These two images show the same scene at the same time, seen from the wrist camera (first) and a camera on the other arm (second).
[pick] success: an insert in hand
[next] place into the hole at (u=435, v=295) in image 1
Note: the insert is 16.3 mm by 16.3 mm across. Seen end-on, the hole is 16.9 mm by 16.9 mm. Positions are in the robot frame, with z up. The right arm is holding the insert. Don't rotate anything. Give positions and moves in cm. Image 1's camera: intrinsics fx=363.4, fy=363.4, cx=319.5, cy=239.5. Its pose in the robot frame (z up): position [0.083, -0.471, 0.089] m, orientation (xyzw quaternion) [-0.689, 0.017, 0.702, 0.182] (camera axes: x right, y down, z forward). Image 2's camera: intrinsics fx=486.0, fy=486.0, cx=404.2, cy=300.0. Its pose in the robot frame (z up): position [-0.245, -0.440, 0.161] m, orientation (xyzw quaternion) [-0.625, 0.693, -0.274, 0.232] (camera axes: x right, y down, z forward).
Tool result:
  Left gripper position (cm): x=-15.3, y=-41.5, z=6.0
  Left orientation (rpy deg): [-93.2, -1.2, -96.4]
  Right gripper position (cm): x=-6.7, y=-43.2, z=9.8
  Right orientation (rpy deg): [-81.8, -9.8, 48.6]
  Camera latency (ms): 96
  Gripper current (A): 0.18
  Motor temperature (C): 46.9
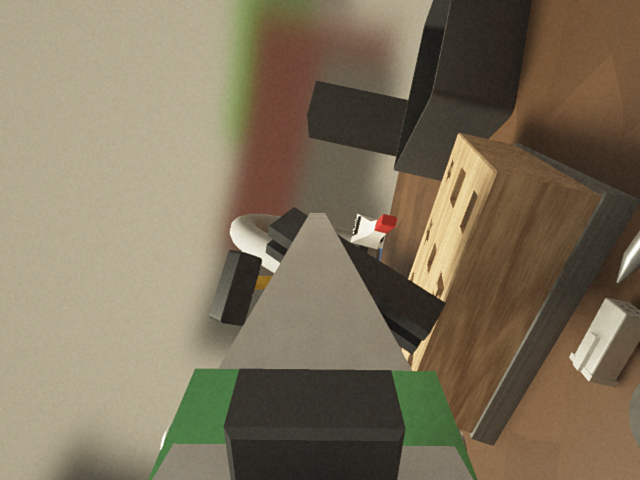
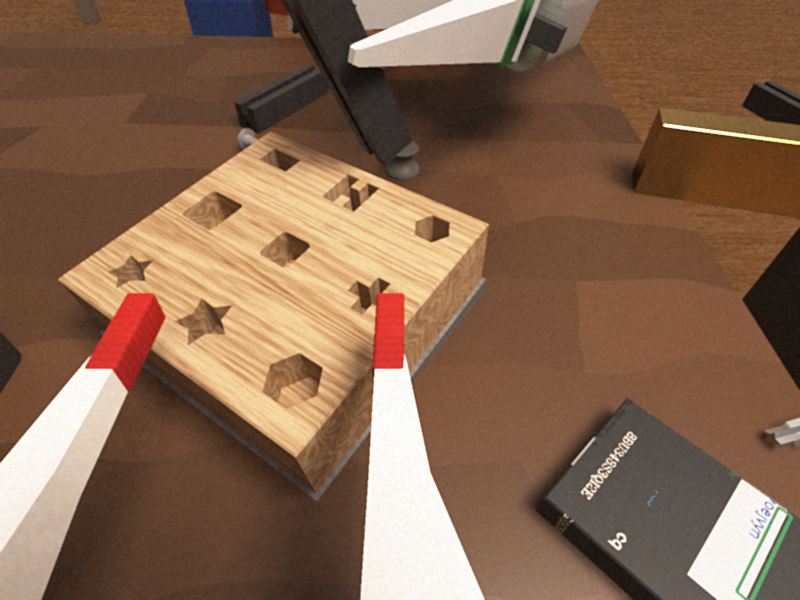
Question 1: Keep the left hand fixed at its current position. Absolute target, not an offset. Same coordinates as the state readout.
x=-15.3, y=-41.5, z=6.0
